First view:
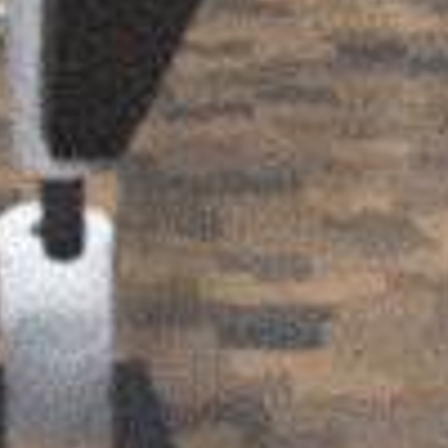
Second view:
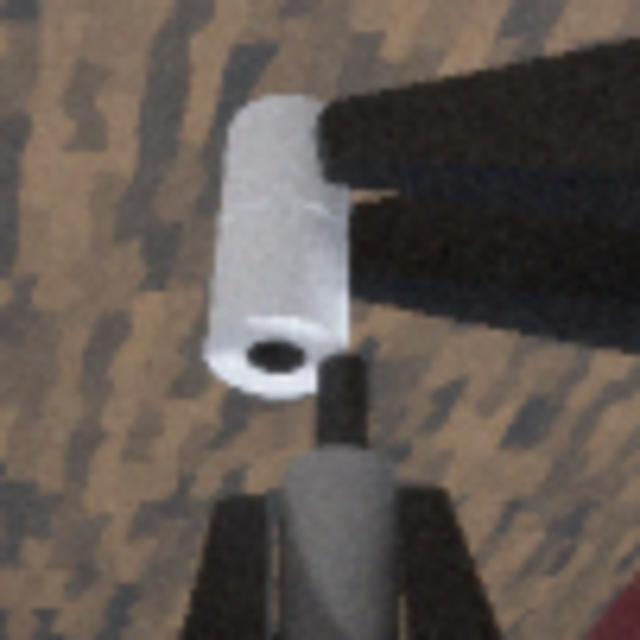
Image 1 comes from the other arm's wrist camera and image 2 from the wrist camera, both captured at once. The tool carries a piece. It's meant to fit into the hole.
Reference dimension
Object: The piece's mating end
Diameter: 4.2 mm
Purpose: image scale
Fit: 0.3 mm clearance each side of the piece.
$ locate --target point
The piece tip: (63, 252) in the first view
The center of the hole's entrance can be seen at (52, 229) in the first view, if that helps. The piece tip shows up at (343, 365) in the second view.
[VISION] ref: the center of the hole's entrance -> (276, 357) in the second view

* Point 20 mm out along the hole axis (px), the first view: (46, 31)
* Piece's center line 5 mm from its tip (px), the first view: (62, 204)
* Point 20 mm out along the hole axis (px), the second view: (262, 588)
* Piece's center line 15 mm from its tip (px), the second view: (339, 536)
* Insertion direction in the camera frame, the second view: [0.04, -0.64, 0.76]
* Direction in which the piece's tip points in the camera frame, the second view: [0.04, -0.64, 0.76]
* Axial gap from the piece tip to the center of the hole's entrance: 0.6 mm
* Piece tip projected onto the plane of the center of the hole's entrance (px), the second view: (343, 359)
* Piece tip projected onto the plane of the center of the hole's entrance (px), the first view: (63, 258)
